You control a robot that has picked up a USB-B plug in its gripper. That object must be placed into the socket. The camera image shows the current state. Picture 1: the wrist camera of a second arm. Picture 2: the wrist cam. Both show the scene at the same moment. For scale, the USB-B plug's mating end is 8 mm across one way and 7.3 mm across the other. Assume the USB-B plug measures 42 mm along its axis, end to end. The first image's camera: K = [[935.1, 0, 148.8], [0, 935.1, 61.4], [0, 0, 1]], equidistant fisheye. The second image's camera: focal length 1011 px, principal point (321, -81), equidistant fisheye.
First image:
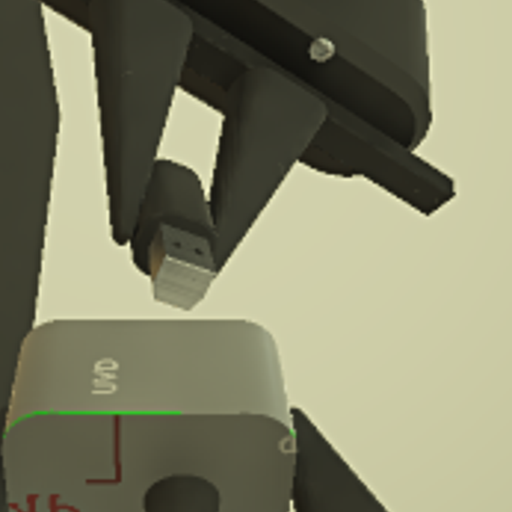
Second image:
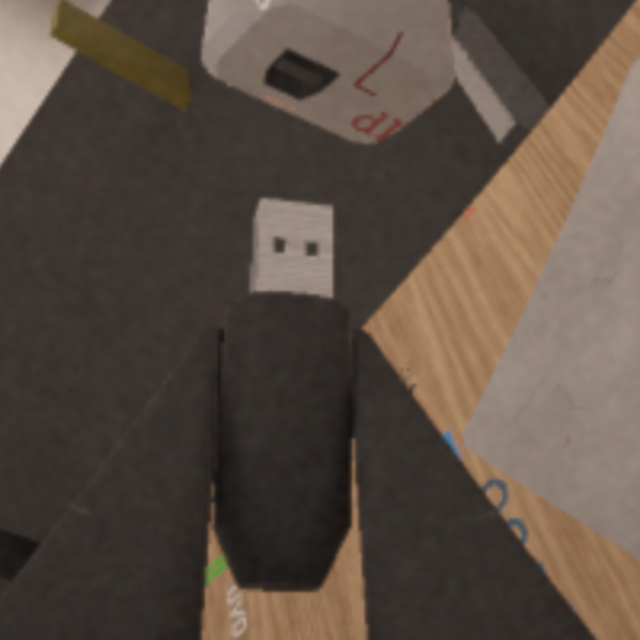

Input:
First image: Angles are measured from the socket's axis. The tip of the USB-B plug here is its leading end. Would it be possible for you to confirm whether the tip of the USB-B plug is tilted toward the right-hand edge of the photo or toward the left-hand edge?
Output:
It is tilted toward the right-hand edge.

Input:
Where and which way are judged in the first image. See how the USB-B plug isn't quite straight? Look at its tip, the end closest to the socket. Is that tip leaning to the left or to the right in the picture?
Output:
Right

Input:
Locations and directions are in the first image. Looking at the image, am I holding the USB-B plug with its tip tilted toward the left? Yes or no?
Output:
No

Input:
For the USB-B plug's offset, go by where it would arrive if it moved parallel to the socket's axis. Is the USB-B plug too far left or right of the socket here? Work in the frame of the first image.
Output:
right

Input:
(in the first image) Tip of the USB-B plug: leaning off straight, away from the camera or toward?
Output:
Toward

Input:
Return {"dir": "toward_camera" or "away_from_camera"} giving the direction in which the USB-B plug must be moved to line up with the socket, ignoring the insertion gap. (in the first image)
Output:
{"dir": "away_from_camera"}

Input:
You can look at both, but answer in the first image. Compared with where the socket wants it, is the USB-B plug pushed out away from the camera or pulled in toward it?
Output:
Pulled in
